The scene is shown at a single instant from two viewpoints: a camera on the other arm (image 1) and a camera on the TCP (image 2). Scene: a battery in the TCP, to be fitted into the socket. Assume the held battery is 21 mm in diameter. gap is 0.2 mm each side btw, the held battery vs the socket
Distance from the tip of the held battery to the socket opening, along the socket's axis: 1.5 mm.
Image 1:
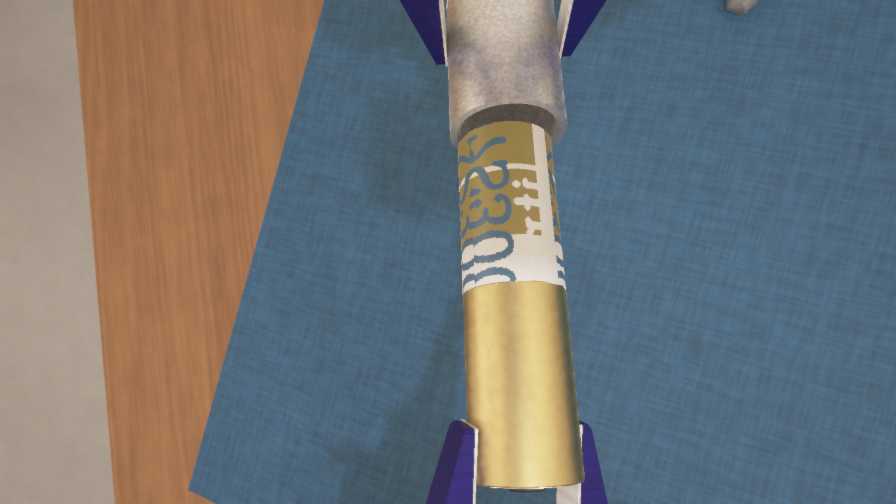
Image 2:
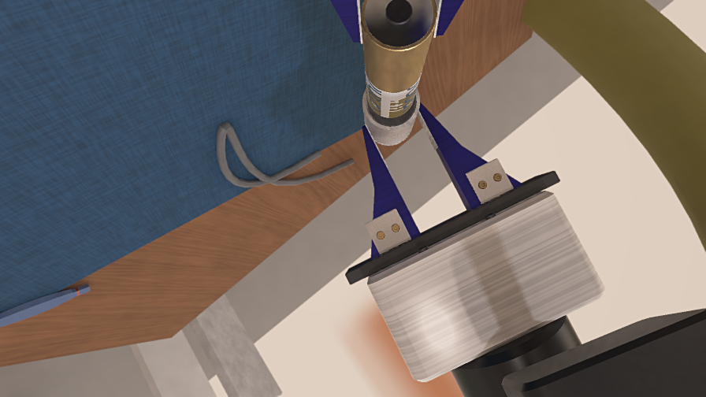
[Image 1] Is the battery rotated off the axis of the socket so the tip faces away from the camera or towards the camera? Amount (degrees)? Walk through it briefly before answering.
Tip at (504, 145)
50 mm back along its center line: (518, 370)
If it were straight, that would be at (518, 370)
The difference has a component of 0.0 px away from the camera
At about 0.46 px/mm, that's 0.0 / 0.46 = 0.0 mm
Its tail end leans asin(0.0 / 50) = 0° that way
=> 0°

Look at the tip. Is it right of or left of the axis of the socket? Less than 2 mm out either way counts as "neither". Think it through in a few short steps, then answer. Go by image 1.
Tip at (504, 145), socket at (508, 133)
Gap along the axis ≈ 1.5 mm
Pushed straight in, it lands at (503, 139)
Its miss has a component of 4.8 px left
Scale that way ≈ 4.47 px/mm
Offset = 4.8 / 4.47 = 1.1 mm
=> neither

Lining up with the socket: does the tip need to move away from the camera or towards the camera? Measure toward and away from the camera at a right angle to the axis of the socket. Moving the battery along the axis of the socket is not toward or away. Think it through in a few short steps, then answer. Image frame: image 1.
Image 1: tip at (504, 145), socket at (508, 133)
Image 2: tip at (390, 95), socket at (391, 101)
Let g be the gap along the axis, d the offset away from image 1's camera, and s the offset to the right in image 1
s ≈ -1.1 mm
In image 1 it looks 2.5 mm out along the axis: 0.86 g + 0.51 d = 2.5
In image 2 it looks -0.5 mm across the axis (right is positive): -0.6 d - 0.8 s = -0.5
Solving: g = 1.5 mm, d = 2.3 mm
=> Towards
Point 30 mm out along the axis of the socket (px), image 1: (516, 262)
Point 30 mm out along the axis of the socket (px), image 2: (393, 77)
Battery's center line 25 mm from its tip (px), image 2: (392, 74)
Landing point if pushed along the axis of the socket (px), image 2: (390, 96)
